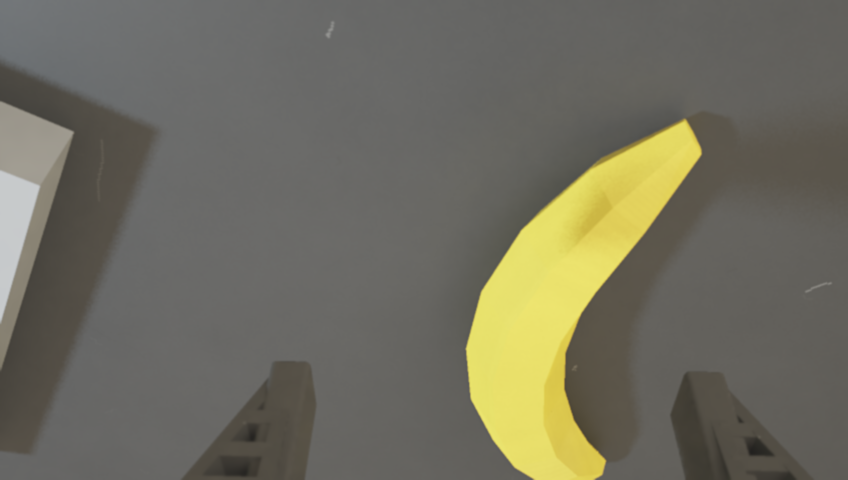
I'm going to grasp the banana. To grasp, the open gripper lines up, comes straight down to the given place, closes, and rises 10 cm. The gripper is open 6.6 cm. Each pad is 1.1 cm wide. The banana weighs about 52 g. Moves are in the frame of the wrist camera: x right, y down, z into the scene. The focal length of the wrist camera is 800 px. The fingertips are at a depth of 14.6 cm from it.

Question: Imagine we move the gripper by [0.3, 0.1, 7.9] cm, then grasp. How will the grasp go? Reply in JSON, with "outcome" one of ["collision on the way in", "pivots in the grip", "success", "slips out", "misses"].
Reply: {"outcome": "success"}

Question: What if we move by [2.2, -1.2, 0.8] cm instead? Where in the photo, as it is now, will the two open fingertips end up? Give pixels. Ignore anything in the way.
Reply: [435, 316] and [780, 324]
